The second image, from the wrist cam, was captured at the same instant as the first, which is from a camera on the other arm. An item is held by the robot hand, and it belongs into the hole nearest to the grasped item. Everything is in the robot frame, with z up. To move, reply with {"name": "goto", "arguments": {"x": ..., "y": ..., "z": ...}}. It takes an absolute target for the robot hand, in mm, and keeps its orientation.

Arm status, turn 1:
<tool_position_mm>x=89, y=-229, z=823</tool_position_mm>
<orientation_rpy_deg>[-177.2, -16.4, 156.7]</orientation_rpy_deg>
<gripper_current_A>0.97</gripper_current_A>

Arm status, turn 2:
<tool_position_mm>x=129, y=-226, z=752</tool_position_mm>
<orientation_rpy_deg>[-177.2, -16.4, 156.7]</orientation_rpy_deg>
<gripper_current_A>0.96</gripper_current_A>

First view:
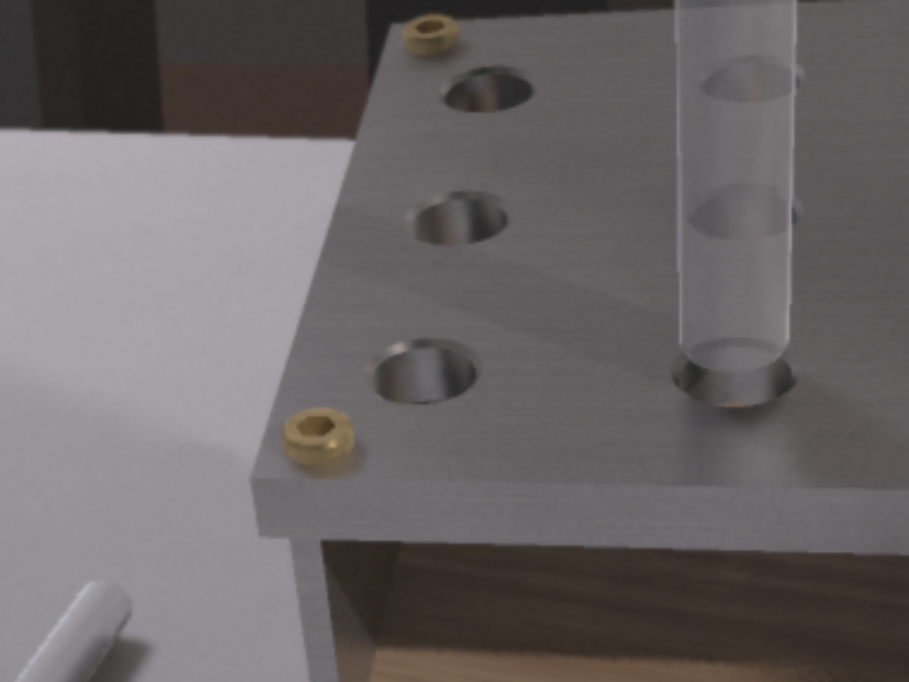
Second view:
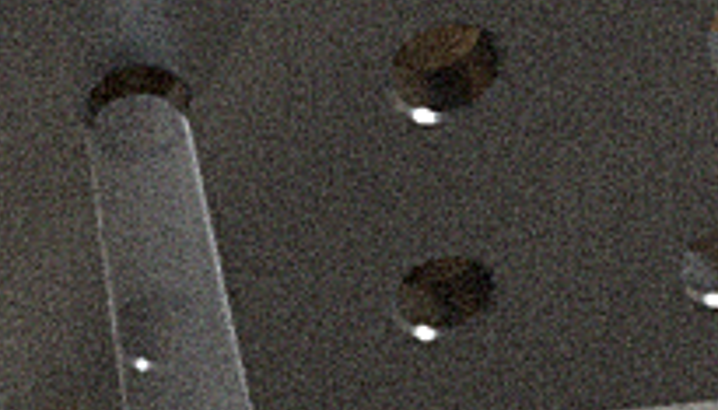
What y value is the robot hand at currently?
-226
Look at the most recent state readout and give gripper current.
0.96 A
